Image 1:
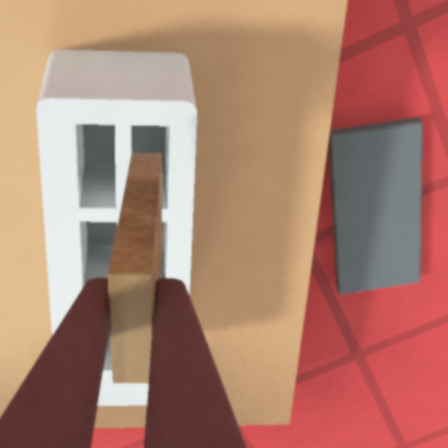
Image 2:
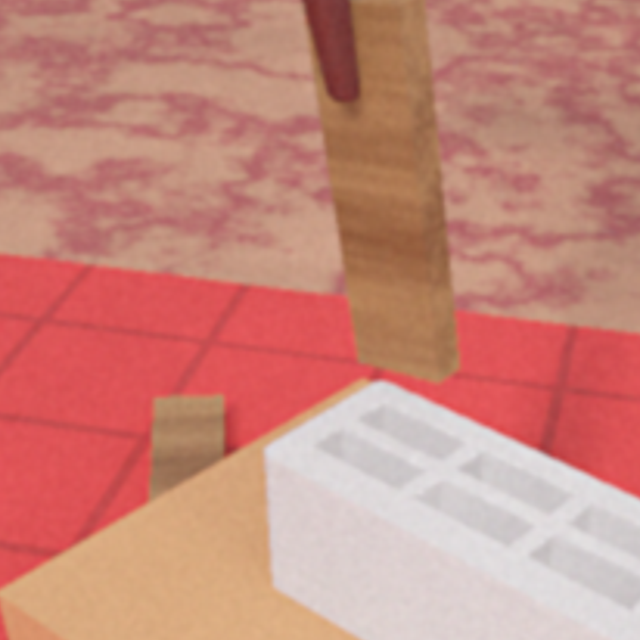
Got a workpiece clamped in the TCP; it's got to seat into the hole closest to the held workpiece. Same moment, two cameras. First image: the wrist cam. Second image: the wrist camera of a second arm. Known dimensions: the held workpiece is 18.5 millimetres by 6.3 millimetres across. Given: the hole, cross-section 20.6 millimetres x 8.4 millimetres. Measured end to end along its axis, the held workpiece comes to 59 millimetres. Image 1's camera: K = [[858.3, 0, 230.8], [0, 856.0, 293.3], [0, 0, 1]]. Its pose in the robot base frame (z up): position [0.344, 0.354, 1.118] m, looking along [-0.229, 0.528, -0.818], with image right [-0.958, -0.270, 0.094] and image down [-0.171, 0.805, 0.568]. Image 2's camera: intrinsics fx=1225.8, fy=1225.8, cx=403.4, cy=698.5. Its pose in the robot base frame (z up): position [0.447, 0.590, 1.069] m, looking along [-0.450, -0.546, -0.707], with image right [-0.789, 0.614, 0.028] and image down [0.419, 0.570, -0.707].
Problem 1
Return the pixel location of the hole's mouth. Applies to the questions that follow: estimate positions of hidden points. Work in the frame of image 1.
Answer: (150,168)
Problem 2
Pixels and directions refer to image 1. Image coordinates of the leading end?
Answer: (147,195)
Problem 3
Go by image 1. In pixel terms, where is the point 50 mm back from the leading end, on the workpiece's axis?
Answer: (134,303)
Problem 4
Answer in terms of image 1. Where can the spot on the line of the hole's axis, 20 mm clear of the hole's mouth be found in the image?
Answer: (152,212)
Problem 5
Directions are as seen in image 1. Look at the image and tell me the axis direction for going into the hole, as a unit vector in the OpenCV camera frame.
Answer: [-0.09, -0.57, 0.82]
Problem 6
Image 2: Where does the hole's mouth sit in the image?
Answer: (411,430)
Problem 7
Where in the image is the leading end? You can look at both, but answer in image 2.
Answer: (408,365)
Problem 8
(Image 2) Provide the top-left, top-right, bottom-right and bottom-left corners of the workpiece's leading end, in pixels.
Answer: (358,362), (379,347), (460,368), (439,384)
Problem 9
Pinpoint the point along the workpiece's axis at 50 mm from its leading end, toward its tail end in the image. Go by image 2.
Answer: (370,62)
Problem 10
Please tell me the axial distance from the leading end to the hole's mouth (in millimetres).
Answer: 13.6 mm
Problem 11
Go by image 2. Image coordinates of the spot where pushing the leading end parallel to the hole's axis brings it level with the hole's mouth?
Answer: (406,431)
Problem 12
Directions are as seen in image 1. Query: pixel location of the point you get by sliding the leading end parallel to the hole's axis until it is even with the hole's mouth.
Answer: (146,166)
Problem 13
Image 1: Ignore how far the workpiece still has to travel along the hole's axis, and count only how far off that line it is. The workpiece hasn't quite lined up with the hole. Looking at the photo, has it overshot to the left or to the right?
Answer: It has overshot to the left.
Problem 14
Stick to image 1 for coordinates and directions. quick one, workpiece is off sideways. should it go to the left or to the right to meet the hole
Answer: to the right
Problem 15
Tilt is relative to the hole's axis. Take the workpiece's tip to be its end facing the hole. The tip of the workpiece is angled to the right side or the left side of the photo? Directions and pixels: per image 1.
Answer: It is angled to the right side.
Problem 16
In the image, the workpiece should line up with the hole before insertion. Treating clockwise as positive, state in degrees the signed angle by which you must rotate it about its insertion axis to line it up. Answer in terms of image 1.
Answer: +2°
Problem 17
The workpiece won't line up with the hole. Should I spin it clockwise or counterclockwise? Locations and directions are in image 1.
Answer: Spin it 2° clockwise.
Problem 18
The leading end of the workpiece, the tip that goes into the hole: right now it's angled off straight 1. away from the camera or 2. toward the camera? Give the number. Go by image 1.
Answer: 1
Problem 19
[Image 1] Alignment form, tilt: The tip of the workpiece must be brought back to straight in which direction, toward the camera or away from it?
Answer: The tip must be brought back 8° toward the camera.
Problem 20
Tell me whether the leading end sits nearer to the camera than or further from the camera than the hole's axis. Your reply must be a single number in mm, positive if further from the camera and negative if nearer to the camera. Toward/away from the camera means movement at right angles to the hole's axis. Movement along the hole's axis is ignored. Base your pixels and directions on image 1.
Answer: -0.5
